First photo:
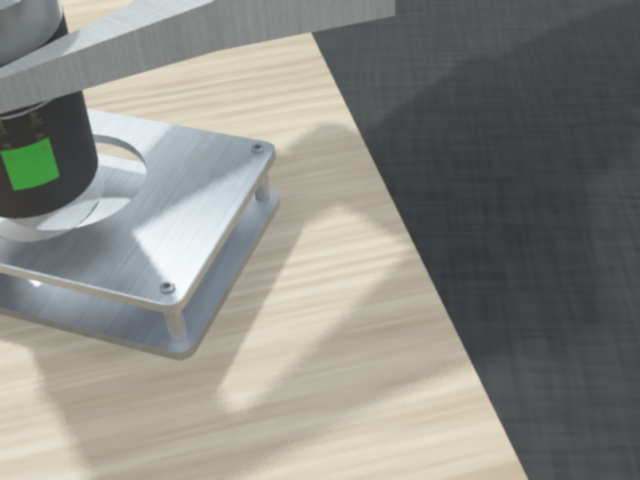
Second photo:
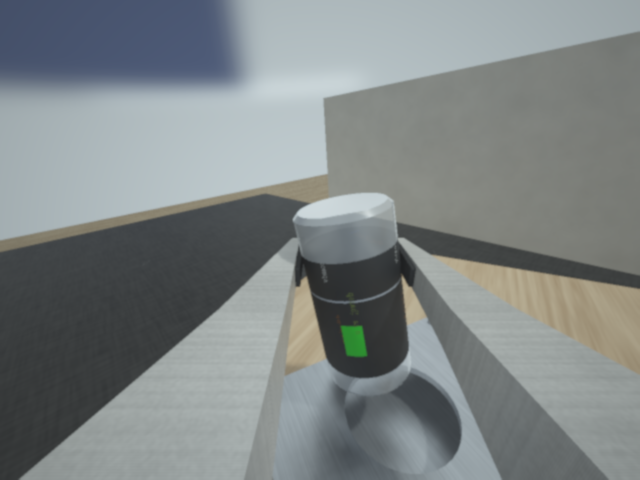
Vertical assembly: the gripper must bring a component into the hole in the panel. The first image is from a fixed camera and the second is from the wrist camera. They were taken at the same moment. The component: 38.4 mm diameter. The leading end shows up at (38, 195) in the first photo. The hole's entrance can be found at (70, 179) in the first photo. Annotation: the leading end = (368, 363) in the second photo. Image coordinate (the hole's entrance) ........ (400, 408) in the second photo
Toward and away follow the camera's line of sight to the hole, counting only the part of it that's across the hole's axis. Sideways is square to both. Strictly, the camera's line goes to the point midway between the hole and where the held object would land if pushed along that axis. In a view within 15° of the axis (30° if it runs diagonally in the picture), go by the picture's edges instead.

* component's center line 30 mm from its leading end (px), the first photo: (13, 119)
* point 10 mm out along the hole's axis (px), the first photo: (63, 153)
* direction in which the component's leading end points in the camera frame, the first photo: [-0.02, 0.64, 0.77]
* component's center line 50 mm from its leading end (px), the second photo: (352, 269)
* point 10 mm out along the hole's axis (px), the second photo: (401, 391)
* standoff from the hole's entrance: 9 mm
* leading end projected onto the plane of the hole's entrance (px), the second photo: (368, 377)
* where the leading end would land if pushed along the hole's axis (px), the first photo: (46, 219)

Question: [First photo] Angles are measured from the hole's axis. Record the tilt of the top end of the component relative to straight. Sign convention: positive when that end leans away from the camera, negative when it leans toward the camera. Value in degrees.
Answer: -7.7°

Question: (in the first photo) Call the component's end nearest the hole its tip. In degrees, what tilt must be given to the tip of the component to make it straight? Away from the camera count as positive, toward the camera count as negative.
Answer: -7.7°

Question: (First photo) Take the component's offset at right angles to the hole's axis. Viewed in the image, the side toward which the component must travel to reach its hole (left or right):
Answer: Right

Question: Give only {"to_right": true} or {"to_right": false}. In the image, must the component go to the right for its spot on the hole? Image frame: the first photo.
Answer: {"to_right": true}

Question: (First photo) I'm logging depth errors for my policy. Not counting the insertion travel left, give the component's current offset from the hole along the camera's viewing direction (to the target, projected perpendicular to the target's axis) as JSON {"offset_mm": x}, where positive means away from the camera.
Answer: {"offset_mm": -16}
